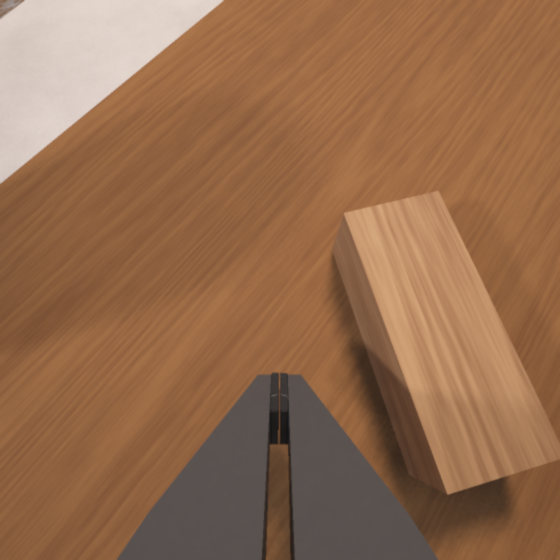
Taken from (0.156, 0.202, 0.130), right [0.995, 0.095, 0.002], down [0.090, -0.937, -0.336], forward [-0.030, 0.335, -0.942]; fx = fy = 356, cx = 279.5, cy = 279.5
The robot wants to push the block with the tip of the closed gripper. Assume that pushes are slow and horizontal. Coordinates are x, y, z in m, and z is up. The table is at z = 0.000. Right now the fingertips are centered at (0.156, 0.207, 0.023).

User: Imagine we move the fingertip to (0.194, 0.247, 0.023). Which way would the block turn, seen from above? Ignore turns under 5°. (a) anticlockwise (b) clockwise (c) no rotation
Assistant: b

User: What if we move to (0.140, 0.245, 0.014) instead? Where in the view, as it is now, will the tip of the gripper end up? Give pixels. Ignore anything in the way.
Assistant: (245, 271)
